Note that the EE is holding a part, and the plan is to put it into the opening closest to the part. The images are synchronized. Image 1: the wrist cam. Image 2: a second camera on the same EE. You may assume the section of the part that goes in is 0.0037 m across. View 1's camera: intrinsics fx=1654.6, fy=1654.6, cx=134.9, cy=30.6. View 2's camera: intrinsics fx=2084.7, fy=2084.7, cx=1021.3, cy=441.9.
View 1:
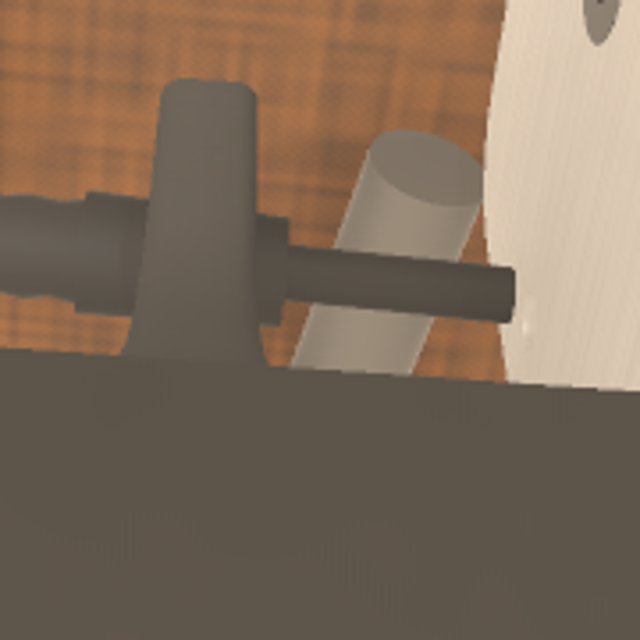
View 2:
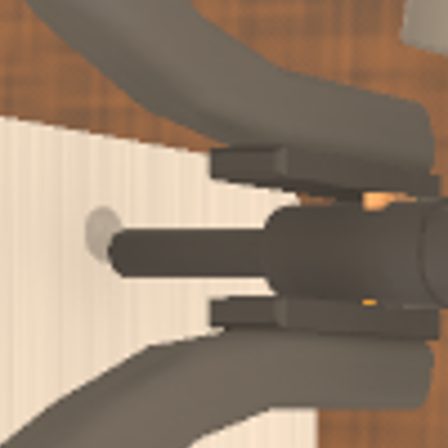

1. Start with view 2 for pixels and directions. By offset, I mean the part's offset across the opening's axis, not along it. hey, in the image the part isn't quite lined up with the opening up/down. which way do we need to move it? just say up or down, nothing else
up
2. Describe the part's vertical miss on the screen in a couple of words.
Too far down
